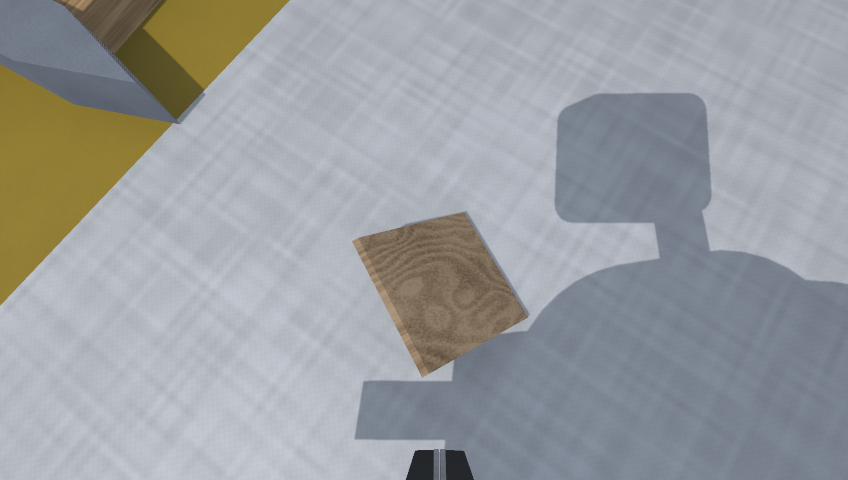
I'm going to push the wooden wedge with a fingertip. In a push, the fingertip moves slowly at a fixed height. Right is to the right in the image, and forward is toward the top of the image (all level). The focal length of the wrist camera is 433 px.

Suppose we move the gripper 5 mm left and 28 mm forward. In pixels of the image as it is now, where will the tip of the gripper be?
(420, 351)

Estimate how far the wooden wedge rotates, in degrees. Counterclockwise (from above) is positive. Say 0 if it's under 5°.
-6

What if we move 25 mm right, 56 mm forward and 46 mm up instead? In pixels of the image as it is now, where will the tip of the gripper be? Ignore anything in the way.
(559, 200)

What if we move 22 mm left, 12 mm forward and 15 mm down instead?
(368, 403)
